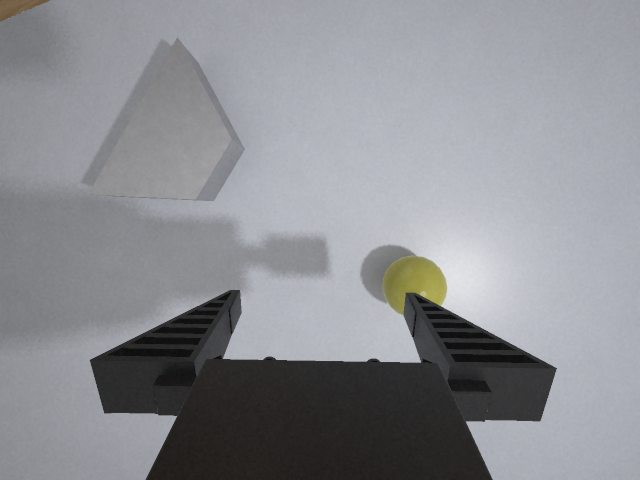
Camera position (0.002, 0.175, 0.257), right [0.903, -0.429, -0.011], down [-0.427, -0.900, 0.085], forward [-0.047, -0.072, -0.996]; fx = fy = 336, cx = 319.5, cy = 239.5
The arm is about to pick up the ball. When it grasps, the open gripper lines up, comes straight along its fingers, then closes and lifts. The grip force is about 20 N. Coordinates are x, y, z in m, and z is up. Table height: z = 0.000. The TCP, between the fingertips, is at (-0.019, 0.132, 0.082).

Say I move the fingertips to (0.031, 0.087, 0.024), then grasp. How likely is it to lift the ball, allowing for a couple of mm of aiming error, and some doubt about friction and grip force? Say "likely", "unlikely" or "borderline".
borderline

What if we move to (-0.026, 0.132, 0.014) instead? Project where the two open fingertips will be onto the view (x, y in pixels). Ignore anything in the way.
(255, 280) and (373, 282)
